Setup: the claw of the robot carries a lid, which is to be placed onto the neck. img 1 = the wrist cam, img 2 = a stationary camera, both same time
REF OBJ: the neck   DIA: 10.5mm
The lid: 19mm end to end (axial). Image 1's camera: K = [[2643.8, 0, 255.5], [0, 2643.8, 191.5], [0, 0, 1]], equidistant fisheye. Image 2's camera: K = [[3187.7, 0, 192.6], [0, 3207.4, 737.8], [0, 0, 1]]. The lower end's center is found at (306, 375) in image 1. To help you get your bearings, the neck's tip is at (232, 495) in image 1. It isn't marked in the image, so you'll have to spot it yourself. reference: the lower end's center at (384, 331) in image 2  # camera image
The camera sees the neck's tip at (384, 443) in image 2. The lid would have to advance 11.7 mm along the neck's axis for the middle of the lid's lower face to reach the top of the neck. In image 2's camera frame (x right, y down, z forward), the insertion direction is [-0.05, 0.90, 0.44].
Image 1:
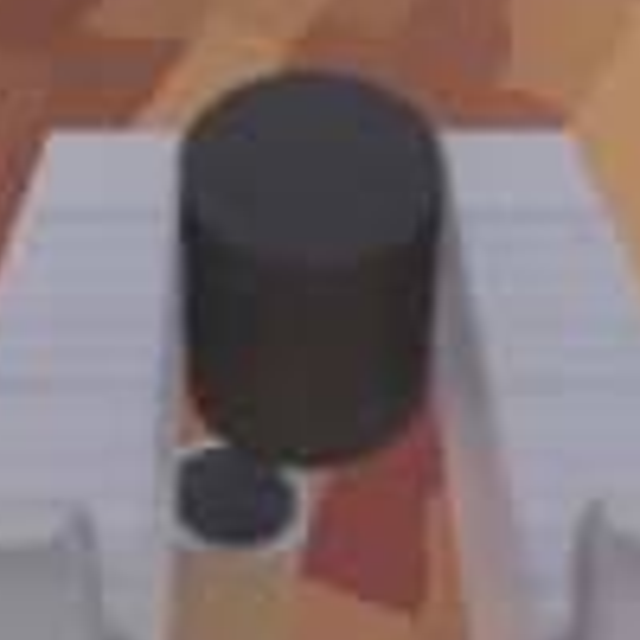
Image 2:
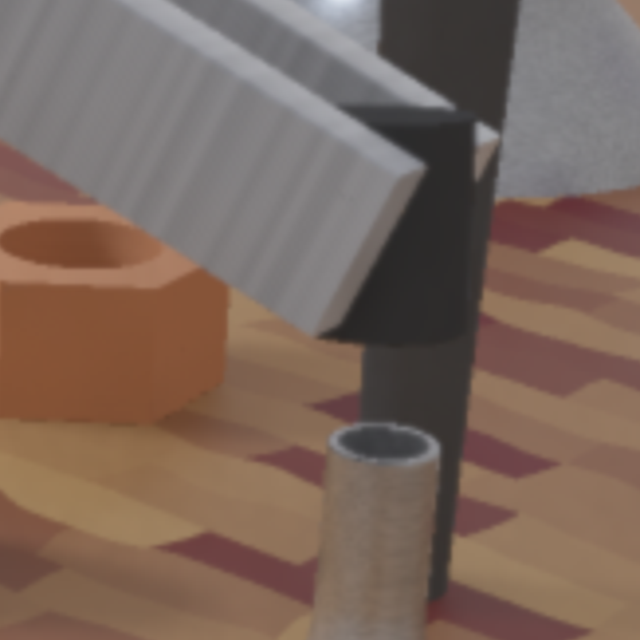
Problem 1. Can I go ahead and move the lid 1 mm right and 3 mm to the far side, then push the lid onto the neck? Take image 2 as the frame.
No. Swing the lid's upper end 3° right and 8° to the near side, pivoting on its lower end. Then make that move, and guide it straight on.
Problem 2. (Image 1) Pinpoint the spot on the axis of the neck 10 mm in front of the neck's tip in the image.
(251, 391)
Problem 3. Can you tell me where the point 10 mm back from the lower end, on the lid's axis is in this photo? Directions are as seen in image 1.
(309, 270)
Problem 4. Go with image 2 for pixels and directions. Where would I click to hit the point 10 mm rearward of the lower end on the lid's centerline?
(388, 219)
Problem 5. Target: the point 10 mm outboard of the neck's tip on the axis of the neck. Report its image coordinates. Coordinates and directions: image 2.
(392, 339)
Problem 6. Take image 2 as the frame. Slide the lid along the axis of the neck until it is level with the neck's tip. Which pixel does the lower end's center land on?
(374, 454)
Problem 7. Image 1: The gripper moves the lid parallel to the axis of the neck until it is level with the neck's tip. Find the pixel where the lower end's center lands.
(282, 498)
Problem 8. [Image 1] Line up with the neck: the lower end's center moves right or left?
Left
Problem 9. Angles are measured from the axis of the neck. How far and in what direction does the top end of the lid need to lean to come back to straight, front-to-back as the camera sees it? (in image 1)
6° away from the camera
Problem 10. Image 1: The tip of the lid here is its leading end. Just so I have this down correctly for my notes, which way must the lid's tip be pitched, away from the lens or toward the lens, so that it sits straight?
Toward
